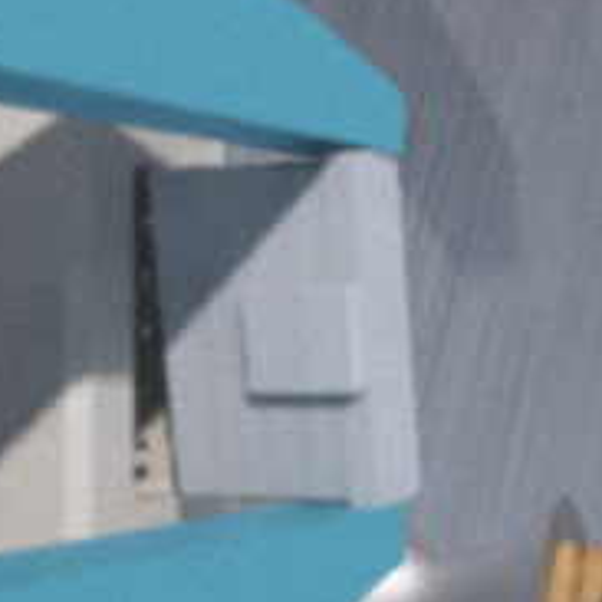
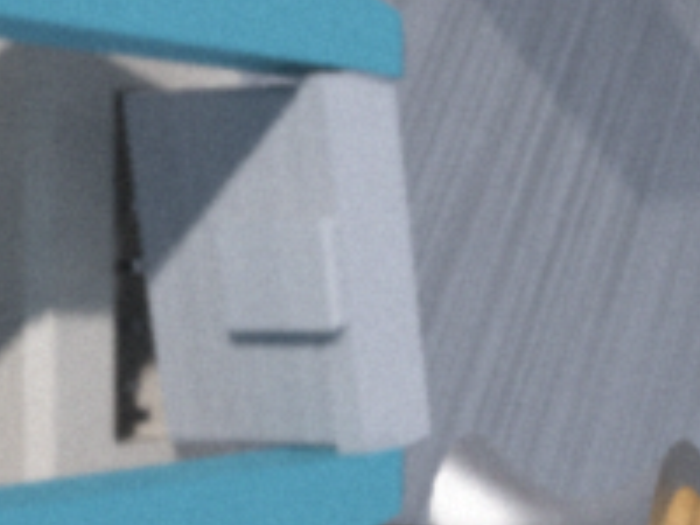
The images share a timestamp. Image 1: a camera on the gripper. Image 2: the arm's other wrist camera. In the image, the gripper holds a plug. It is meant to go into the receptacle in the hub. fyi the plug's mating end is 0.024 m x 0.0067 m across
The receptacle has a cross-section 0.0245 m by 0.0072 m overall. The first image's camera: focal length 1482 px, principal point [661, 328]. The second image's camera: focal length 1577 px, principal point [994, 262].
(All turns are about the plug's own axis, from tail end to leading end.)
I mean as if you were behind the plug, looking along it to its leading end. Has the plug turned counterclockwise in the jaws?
yes

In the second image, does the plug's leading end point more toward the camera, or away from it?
away
